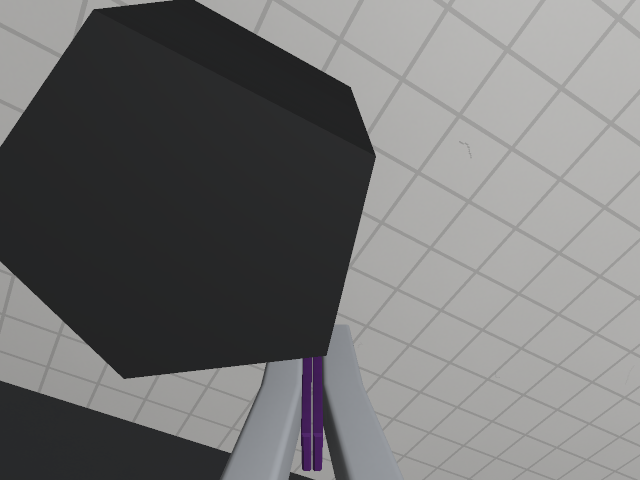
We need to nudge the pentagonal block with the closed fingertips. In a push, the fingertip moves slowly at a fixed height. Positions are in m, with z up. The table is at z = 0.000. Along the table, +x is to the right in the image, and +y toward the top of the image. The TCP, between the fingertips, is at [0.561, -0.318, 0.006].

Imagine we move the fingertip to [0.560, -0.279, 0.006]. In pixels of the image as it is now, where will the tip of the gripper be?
[304, 203]

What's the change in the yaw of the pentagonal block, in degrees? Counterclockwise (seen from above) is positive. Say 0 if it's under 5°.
16
